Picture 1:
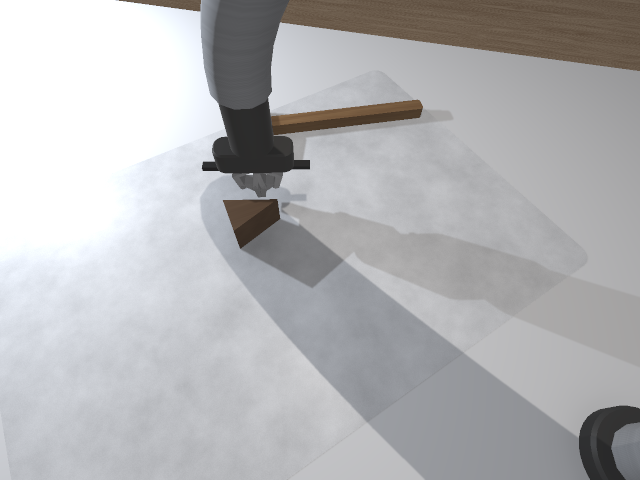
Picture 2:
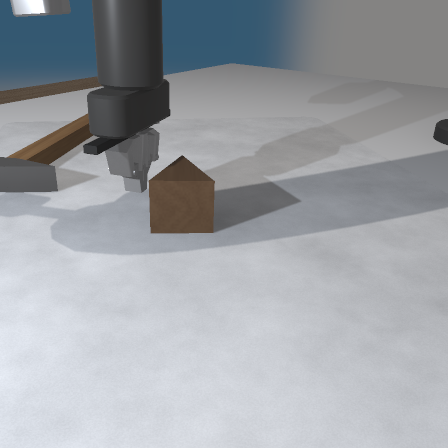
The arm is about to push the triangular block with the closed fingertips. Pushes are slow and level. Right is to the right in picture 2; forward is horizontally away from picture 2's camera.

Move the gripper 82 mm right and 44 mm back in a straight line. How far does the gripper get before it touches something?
About 22 mm
